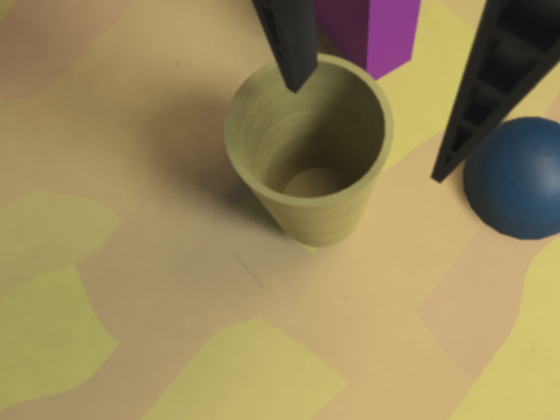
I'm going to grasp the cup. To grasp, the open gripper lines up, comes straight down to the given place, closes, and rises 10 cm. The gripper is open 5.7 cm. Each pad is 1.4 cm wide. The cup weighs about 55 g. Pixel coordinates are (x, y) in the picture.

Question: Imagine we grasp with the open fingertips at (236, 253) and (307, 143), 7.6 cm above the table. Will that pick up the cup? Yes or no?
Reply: Yes
